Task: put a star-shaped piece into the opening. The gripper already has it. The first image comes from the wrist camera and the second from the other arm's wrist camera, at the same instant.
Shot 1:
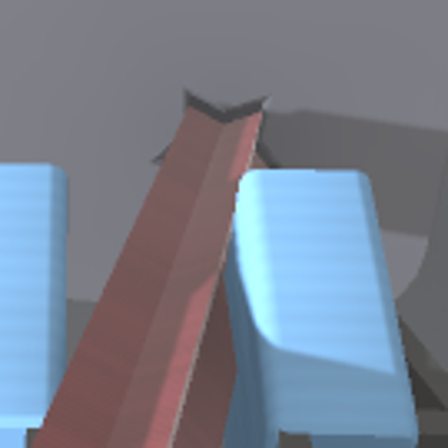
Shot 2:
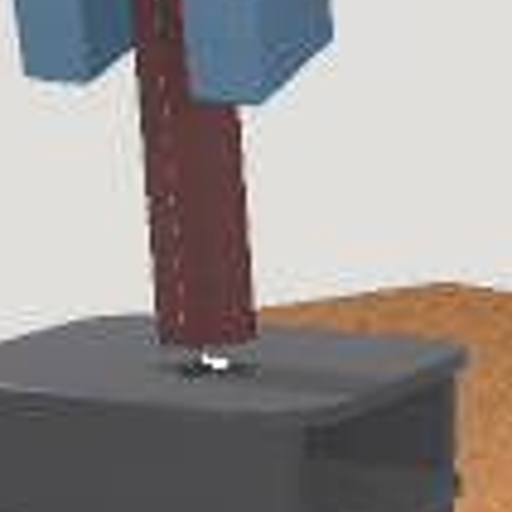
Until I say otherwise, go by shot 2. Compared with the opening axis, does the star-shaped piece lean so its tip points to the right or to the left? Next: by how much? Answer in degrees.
right, 4.1 degrees
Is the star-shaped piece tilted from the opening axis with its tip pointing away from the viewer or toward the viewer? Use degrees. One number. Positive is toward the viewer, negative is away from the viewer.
5.7
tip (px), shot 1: [220, 157]
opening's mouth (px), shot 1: [221, 147]
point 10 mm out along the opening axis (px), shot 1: [221, 186]
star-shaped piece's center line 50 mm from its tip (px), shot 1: [139, 394]
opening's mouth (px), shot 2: [210, 368]
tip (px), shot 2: [210, 344]
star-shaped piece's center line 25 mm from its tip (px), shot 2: [192, 123]
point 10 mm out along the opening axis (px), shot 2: [209, 282]
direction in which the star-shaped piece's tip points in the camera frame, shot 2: [0.09, 0.98, 0.16]
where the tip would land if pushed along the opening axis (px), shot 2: [210, 368]
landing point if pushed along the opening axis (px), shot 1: [220, 146]
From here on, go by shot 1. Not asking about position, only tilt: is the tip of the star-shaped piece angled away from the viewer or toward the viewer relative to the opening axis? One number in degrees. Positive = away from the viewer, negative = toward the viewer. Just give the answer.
3.7
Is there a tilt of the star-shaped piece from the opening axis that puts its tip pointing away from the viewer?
yes
